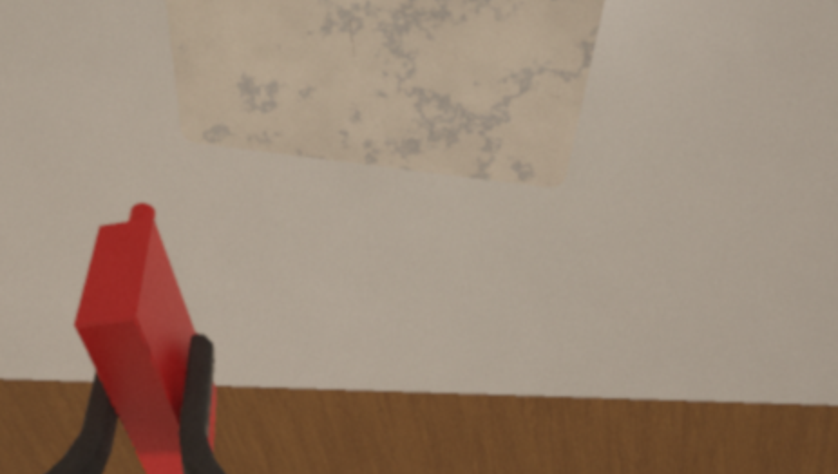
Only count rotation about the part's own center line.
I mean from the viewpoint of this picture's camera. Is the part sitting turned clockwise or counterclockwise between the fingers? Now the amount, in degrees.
counterclockwise, 11°
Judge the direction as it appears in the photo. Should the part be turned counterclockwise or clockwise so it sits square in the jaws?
clockwise
